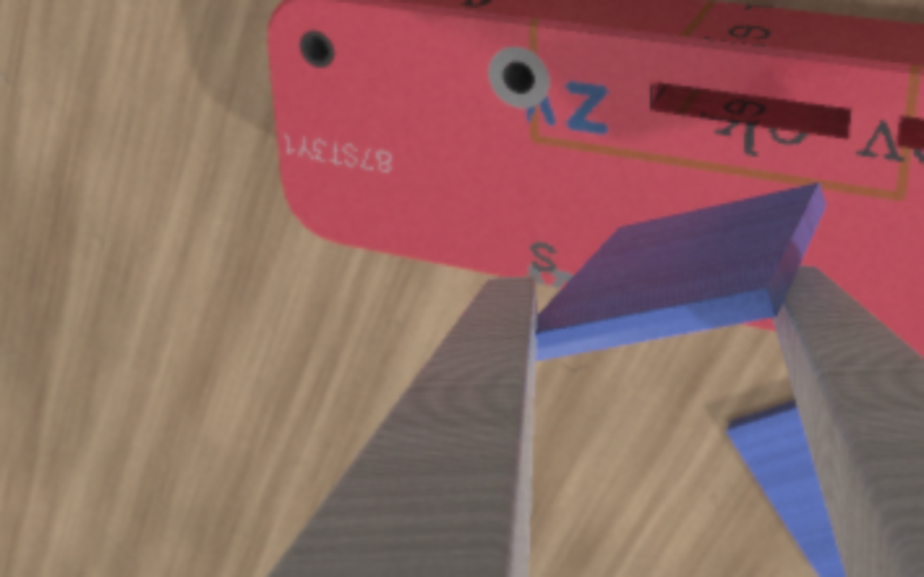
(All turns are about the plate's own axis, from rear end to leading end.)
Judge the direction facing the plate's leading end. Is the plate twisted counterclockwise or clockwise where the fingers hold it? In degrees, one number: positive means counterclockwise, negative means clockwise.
-16.2
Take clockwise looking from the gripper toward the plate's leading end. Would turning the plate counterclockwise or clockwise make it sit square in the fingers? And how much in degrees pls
16.2 deg clockwise
